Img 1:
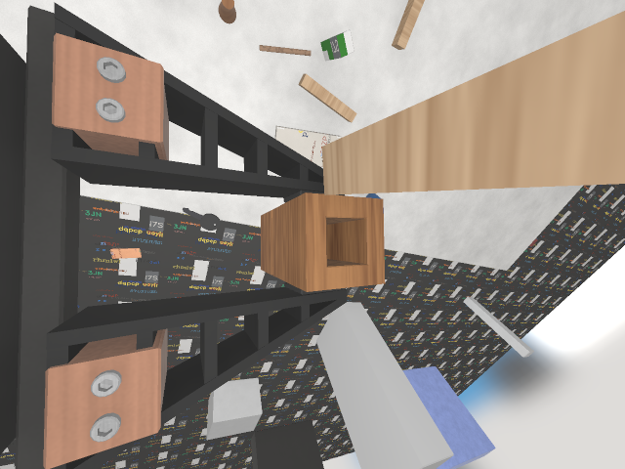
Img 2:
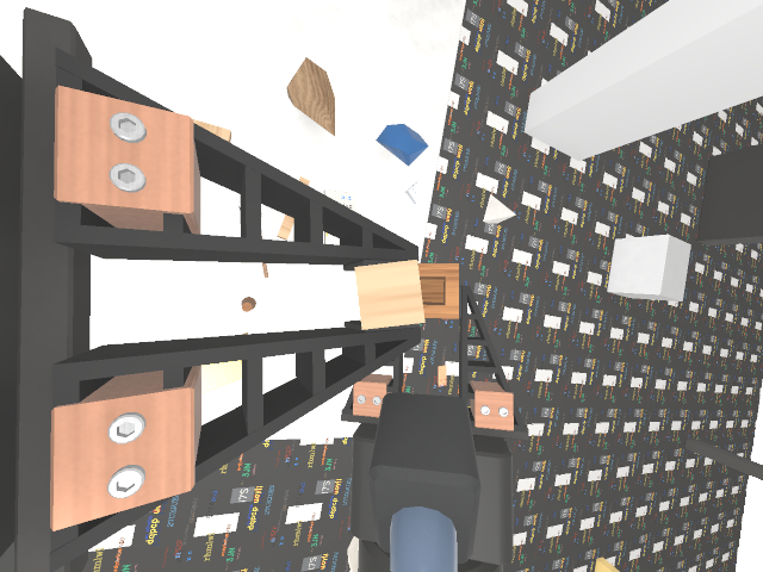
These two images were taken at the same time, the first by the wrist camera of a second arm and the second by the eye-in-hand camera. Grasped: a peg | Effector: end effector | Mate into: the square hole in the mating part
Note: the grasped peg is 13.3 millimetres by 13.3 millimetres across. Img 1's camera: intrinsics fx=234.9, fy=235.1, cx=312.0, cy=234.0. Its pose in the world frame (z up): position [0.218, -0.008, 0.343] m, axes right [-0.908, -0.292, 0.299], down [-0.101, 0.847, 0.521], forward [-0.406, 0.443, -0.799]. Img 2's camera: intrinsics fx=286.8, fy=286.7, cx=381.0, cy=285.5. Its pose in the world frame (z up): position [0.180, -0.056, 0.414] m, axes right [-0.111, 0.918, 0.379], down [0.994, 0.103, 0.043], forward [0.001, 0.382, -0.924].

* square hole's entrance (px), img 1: (348, 241)
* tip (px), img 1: (343, 170)
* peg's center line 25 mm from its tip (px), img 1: (411, 156)
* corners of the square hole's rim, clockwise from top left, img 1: (326, 217), (367, 218), (367, 264), (327, 266)
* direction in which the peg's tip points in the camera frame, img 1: [-0.42, -0.13, 0.90]
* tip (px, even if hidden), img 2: (389, 294)
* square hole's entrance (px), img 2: (430, 290)
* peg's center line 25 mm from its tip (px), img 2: (389, 294)
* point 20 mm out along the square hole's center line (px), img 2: (429, 290)
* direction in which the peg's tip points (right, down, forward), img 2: [0.03, 0.03, 1.00]
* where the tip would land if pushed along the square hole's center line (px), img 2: (389, 294)
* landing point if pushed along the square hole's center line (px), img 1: (340, 172)

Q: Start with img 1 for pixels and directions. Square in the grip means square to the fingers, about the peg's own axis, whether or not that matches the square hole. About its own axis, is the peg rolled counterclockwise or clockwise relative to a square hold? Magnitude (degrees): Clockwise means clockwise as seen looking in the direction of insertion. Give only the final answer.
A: 5 deg counterclockwise

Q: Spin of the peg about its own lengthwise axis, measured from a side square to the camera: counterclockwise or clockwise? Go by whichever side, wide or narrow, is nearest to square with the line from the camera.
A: clockwise

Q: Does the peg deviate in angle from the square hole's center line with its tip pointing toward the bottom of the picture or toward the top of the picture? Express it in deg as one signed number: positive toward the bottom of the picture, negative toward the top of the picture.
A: -9

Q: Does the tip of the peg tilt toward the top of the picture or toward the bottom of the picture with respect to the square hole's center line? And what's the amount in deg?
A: 9 deg up

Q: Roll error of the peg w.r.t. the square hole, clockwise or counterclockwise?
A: counterclockwise

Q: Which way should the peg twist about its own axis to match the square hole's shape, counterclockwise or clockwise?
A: clockwise
